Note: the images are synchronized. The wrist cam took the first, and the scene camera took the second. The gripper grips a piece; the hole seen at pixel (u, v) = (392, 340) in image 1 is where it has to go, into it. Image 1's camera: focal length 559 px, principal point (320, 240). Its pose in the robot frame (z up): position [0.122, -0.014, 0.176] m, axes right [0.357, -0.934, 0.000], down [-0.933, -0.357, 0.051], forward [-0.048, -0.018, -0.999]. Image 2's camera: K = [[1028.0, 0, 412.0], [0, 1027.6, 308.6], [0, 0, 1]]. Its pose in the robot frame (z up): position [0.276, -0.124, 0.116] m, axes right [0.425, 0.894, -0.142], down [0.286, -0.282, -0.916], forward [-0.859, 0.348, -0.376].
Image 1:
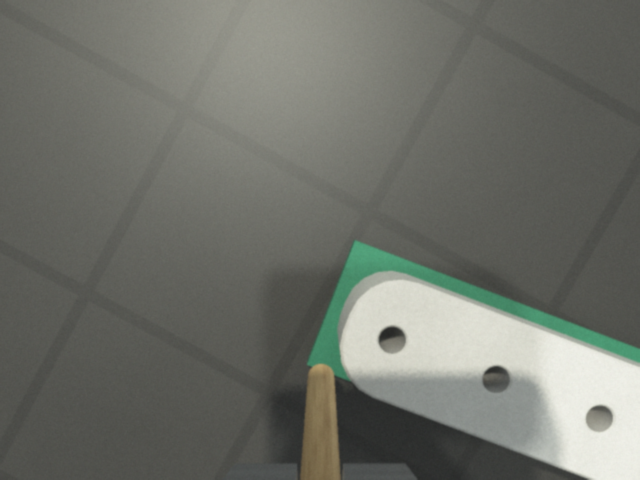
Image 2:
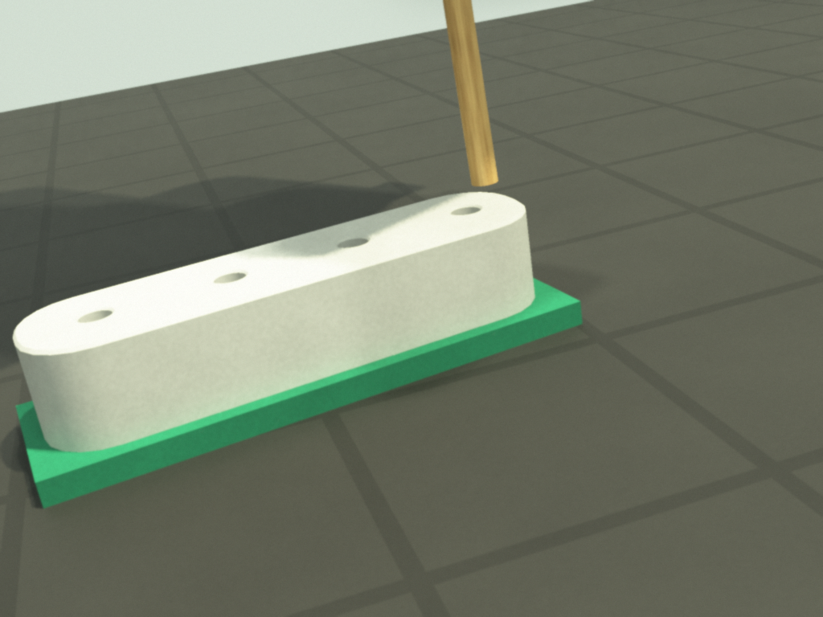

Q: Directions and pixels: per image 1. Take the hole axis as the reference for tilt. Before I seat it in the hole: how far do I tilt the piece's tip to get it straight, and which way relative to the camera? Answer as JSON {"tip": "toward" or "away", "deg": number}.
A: {"tip": "away", "deg": 2}

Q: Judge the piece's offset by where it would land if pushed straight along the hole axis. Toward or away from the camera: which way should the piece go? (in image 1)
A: Toward the camera

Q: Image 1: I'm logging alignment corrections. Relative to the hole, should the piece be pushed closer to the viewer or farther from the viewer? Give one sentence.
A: It should be pushed closer to the viewer.

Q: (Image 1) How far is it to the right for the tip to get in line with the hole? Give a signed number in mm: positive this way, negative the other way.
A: 16.9

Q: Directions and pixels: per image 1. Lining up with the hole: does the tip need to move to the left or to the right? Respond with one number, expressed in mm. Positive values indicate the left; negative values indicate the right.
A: -16.9
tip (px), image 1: (321, 376)
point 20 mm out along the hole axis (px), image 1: (406, 366)
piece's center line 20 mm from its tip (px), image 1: (320, 414)
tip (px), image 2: (484, 182)
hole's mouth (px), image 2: (465, 209)
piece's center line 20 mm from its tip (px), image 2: (470, 88)
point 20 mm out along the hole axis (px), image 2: (452, 109)
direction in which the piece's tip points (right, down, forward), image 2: [0.17, 0.92, 0.34]
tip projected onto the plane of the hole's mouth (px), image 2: (485, 183)
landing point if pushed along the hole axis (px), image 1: (321, 376)

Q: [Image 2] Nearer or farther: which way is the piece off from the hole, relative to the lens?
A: Farther

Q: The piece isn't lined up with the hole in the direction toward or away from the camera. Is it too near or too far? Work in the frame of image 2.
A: Too far

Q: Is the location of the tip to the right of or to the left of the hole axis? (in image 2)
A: right

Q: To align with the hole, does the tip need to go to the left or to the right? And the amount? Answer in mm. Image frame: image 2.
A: left, 4.6 mm
